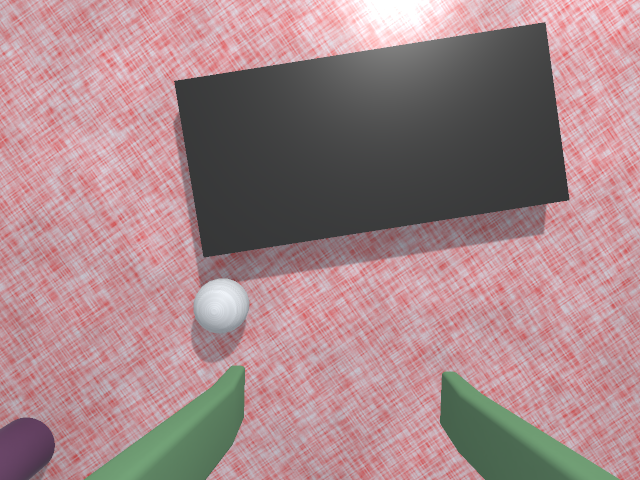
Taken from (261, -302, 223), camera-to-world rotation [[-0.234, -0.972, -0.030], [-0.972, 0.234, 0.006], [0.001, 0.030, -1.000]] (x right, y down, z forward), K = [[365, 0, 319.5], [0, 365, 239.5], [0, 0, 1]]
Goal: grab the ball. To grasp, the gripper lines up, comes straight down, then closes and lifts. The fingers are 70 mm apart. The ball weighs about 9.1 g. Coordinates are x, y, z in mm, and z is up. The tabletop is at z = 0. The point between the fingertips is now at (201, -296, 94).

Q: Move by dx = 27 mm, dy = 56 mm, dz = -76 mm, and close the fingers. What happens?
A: It's held firmly, and lifts cleanly.
